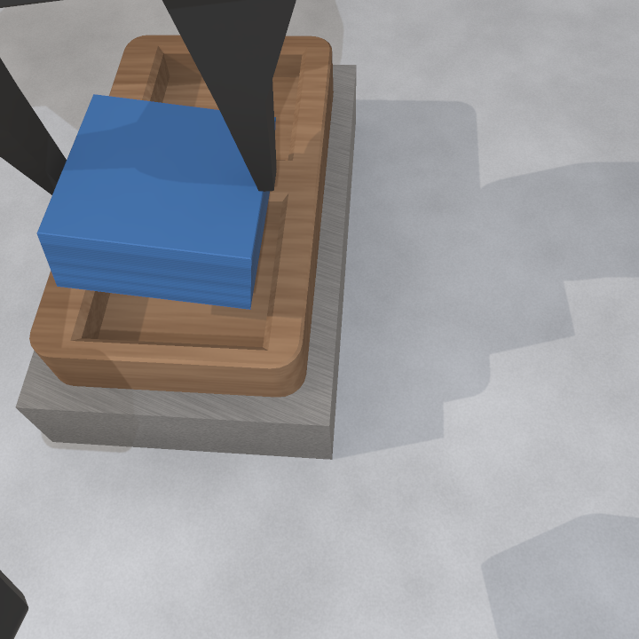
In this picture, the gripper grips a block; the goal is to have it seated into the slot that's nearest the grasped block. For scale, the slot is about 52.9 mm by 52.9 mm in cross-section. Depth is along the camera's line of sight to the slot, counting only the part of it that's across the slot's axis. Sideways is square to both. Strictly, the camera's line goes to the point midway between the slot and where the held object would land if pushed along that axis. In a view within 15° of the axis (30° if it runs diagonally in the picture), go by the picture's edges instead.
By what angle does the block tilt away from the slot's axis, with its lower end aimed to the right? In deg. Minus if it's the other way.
-8

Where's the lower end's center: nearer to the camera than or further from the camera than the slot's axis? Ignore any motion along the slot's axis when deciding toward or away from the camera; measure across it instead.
Further

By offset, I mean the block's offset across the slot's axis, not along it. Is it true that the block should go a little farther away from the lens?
No

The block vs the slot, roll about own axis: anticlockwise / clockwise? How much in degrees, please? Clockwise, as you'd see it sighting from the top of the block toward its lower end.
0°
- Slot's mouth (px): (185, 262)
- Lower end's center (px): (173, 225)
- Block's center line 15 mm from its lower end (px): (168, 189)
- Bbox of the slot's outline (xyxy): [78, 192, 281, 343]
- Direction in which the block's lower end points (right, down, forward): [-0.08, 0.55, 0.83]
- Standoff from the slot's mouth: 11 mm
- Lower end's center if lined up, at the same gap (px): (177, 239)
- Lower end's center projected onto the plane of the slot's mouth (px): (181, 249)
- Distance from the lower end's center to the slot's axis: 5 mm
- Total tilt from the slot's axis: 8°
